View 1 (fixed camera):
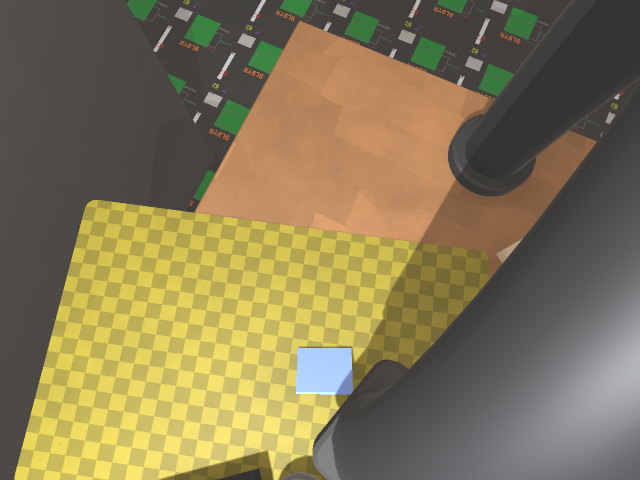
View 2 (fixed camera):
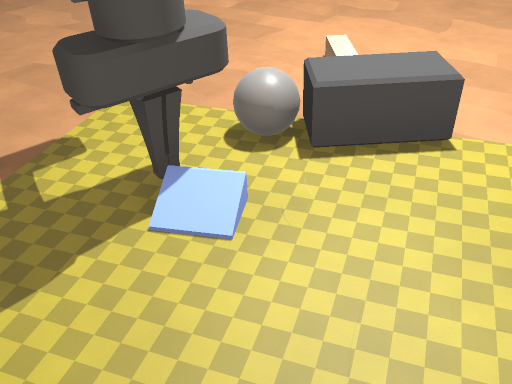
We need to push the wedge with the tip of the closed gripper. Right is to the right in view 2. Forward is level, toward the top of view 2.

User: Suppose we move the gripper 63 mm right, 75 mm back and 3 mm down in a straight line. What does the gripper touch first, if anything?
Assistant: The wedge
